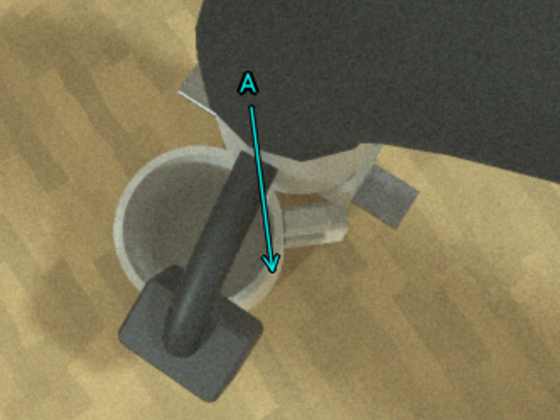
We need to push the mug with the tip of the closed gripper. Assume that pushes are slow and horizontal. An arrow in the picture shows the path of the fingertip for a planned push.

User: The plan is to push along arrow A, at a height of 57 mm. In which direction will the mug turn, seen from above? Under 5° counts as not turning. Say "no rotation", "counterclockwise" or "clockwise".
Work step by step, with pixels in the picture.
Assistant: The push goes from (251, 106) to (272, 270).
In the picture, it goes mostly down.
The center of mass is at (222, 239). Projected to the push's height, it's at (218, 234).
The push's line passes right of the center of mass.
Pushing down, right of the center of mass, turns it clockwise.
Answer: clockwise
